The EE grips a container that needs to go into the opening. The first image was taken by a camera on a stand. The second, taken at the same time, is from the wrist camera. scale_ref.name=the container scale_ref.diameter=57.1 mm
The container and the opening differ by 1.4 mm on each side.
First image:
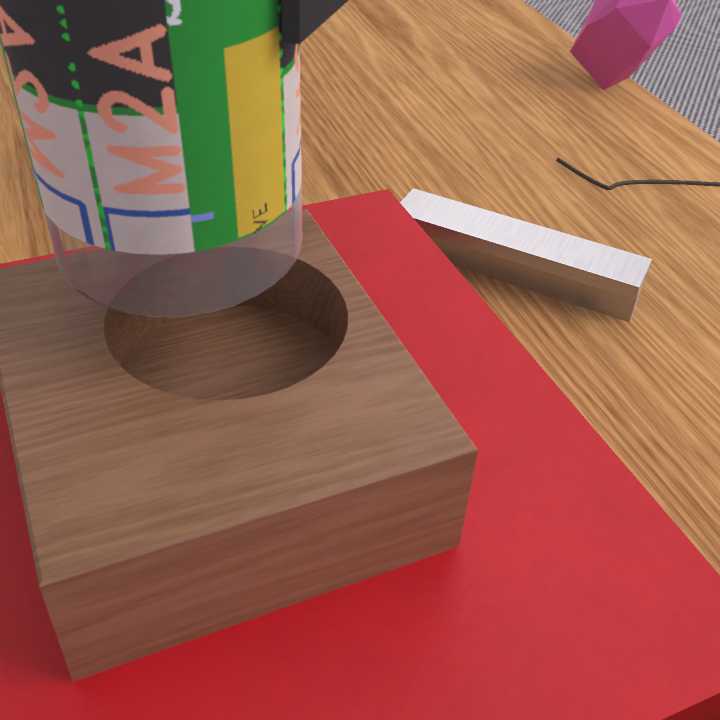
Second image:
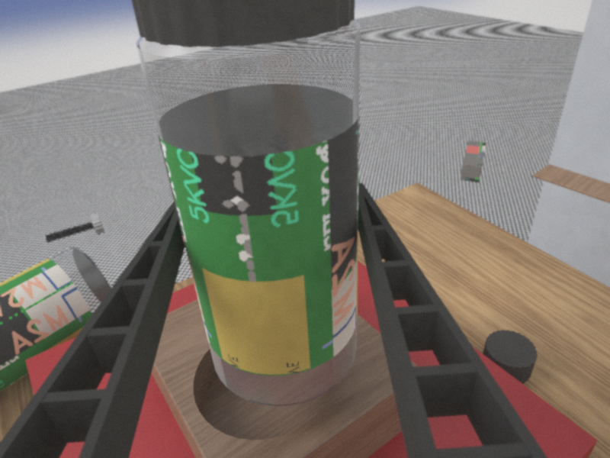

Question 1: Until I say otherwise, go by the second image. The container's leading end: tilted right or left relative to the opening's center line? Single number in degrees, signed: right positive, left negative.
-1

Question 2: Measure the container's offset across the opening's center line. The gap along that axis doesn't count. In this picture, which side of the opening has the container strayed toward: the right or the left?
It has strayed toward the right.

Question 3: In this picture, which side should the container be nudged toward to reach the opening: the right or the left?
It should be nudged toward the left.

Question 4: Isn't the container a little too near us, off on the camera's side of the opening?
Yes

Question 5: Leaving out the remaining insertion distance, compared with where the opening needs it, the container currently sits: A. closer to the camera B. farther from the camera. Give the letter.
A

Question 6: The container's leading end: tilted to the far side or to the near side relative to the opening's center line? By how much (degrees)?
1° to the near side

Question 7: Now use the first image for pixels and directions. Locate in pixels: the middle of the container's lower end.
[181, 245]

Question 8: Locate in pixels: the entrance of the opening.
[227, 315]

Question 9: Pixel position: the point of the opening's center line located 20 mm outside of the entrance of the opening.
[223, 248]

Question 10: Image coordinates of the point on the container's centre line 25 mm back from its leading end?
[169, 151]

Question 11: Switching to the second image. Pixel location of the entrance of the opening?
[263, 373]

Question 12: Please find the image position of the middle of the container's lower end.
[285, 347]

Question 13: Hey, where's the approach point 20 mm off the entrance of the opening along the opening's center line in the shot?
[258, 341]

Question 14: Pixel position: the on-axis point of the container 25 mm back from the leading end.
[279, 300]

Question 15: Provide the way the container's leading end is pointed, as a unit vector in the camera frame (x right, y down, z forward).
[0.05, 0.83, 0.55]

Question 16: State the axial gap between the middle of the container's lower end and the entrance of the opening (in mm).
18.1

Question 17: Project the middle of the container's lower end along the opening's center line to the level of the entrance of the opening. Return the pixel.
[288, 375]

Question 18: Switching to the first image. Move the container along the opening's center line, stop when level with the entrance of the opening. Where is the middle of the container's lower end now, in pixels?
[188, 305]
